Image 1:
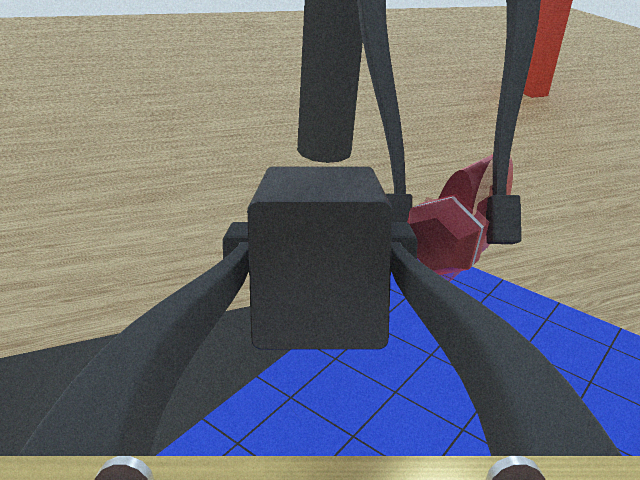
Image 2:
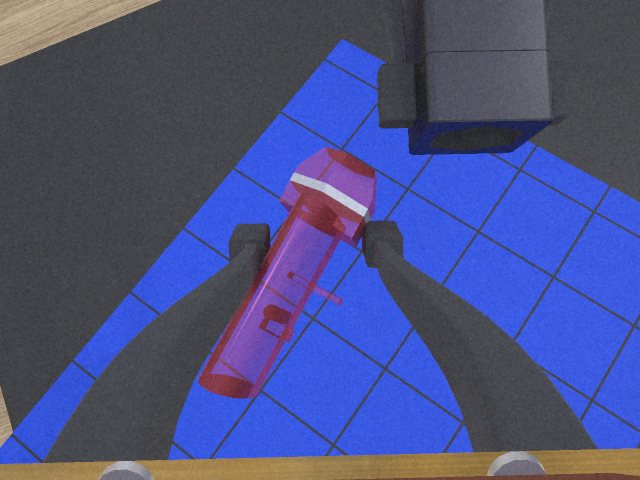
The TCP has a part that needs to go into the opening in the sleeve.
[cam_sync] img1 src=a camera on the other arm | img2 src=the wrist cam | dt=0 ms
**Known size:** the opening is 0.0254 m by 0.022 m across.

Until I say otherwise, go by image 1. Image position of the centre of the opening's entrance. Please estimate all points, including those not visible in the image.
[319, 225]
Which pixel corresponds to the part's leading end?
[429, 245]
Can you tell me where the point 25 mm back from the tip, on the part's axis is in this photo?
[457, 226]
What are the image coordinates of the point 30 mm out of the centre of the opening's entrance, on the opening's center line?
[319, 202]
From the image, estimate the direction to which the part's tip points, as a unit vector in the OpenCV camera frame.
[-0.50, 0.24, -0.83]
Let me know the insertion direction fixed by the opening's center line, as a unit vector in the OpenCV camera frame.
[0.00, 0.27, -0.96]
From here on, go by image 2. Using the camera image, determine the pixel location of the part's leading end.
[351, 163]
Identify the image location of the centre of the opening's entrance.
[475, 139]
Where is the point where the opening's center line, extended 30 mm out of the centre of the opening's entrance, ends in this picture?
[480, 254]
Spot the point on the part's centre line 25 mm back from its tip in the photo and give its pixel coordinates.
[307, 244]
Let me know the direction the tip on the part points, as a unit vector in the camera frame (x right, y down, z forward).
[0.47, -0.87, 0.10]
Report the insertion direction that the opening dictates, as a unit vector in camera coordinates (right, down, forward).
[-0.02, -0.99, 0.10]
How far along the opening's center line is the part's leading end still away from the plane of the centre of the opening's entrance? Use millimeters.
4.2 mm
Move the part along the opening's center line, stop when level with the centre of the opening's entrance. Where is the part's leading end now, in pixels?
[351, 148]
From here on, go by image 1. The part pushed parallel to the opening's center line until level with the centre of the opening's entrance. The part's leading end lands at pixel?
[432, 249]
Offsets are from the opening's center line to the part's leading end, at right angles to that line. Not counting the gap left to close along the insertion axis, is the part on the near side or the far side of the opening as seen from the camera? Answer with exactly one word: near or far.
far
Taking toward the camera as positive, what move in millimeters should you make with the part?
16.8 mm
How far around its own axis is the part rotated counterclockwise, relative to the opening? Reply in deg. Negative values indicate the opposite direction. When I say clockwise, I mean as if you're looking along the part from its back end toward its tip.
+10
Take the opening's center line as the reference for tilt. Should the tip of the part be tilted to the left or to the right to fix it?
The tip should be tilted to the right.
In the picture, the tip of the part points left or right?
left
